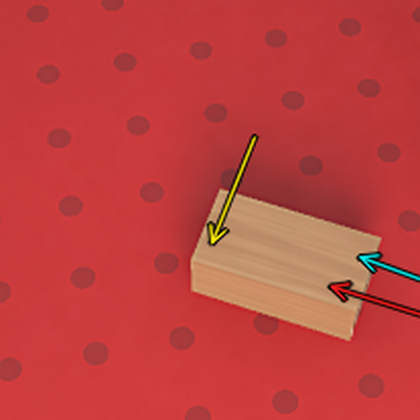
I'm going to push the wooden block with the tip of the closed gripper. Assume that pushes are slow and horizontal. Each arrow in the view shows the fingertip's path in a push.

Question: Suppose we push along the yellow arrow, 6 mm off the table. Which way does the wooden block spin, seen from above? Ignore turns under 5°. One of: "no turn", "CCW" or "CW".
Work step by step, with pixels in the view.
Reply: The push goes from (254, 137) to (212, 242).
In the view, it goes mostly down.
The center of mass is at (284, 264). Projected to the push's height, it's at (284, 269).
The push's line passes left of the center of mass.
Pushing down, left of the center of mass, turns it counterclockwise.
Answer: CCW
